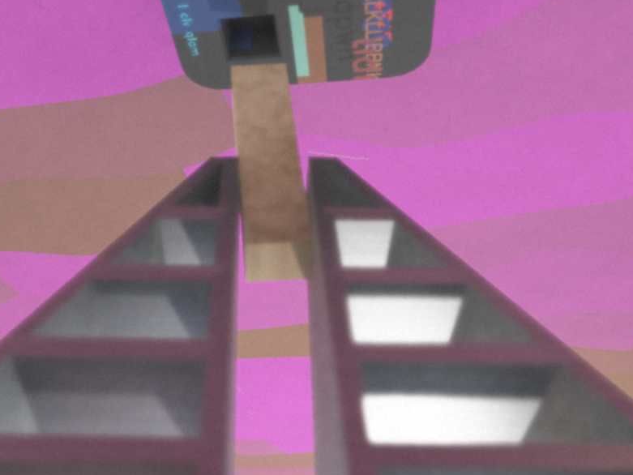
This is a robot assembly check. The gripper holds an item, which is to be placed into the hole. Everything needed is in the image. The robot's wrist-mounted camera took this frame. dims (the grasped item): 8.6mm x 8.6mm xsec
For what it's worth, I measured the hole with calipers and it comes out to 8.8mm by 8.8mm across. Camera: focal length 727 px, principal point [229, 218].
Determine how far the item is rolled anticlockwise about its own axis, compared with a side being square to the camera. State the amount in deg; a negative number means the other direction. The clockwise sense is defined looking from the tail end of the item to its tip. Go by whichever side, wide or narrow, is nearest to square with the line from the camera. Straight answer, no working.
-5

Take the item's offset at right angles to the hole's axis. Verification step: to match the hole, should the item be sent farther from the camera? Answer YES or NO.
NO

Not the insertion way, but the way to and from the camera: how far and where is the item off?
1 mm too far from the camera

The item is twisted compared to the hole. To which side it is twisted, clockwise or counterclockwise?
Clockwise

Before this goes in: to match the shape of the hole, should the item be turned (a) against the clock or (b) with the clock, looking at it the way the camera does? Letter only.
a

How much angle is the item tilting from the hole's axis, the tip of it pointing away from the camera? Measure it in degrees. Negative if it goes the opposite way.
7

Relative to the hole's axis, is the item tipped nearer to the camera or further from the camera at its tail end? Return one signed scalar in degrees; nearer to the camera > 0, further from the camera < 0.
7

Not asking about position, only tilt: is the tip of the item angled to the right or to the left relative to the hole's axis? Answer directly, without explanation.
left

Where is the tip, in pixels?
[258, 85]

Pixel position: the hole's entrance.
[250, 38]

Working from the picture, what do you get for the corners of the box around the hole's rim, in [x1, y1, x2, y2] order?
[219, 16, 279, 59]

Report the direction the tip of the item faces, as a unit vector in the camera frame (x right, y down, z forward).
[-0.05, -0.77, 0.63]

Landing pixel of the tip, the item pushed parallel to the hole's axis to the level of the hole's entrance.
[260, 44]
